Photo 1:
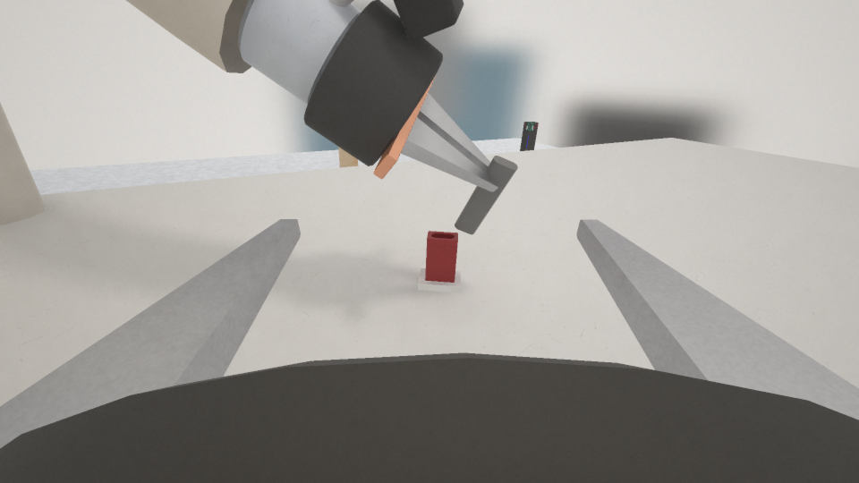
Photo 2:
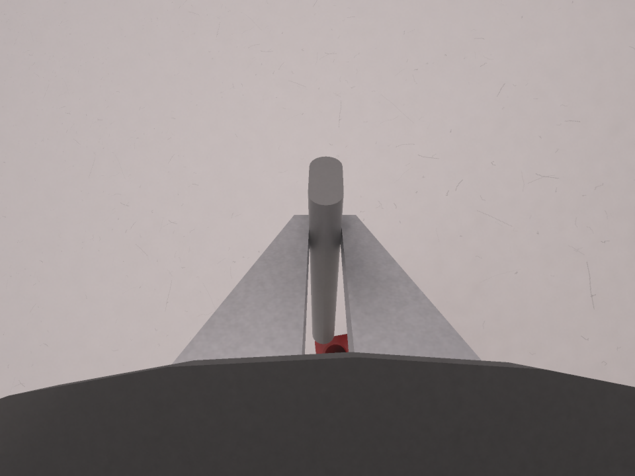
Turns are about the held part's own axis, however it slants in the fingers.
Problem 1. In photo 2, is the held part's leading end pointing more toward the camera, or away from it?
away
